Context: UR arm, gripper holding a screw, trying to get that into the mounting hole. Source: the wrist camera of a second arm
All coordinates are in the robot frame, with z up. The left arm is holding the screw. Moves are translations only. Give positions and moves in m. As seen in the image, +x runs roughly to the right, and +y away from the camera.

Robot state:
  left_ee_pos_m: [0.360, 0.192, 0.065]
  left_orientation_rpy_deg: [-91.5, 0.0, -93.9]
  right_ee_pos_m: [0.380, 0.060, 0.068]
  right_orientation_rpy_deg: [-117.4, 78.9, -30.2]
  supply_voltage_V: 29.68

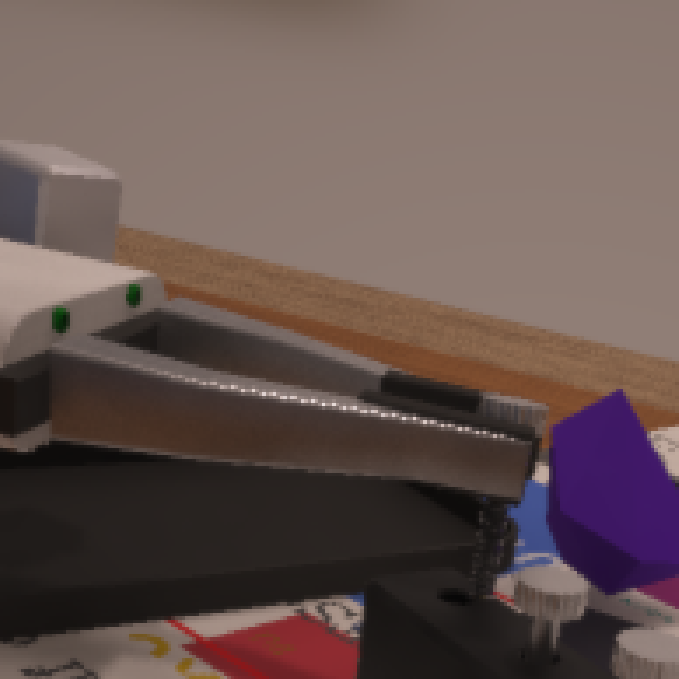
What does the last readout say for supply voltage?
29.68 V
